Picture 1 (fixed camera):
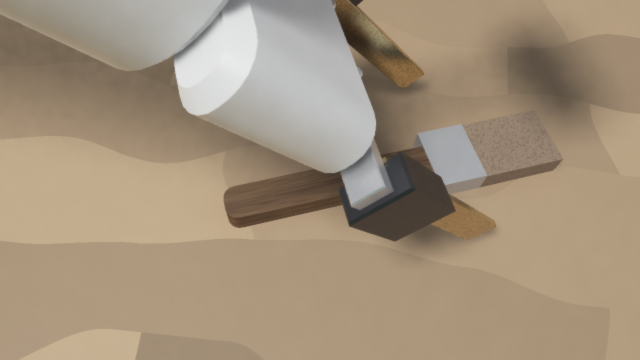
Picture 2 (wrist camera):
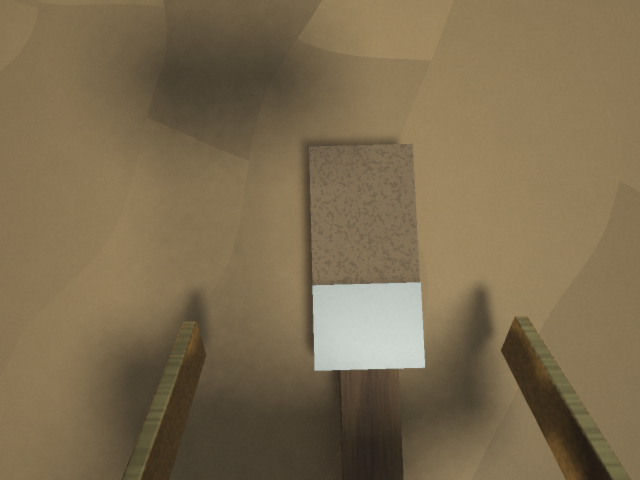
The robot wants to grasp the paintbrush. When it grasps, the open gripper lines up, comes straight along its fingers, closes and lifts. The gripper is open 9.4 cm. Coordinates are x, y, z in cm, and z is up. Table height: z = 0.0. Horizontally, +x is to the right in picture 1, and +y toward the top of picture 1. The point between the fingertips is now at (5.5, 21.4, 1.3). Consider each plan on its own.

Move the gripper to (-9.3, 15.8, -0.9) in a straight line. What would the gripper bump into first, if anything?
The table

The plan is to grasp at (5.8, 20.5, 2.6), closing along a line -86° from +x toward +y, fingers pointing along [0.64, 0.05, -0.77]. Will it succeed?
No

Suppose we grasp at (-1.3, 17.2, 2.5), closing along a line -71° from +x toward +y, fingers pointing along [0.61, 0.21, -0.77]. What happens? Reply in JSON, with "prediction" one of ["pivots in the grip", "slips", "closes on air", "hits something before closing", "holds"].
{"prediction": "closes on air"}

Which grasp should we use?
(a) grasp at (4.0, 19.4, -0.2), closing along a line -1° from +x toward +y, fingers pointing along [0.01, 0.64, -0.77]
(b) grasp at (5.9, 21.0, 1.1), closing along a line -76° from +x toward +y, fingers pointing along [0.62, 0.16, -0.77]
(b)

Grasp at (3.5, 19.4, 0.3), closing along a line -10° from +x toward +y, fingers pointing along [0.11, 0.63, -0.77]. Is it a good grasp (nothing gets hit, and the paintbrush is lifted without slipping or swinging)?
No

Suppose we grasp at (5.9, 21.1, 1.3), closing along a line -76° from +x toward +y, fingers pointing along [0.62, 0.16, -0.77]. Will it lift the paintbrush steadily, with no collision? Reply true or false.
true

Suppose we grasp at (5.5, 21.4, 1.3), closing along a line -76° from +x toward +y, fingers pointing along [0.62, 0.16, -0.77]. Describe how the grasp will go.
It's held firmly, and lifts cleanly.

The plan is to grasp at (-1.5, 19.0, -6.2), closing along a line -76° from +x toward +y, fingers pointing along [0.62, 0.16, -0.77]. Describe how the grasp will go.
A finger hits the table on the way in.

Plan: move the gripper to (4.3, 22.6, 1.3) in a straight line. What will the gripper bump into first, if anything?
Nothing

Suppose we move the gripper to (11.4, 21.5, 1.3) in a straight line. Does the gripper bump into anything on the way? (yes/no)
no

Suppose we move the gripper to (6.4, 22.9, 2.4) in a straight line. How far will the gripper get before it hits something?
All the way
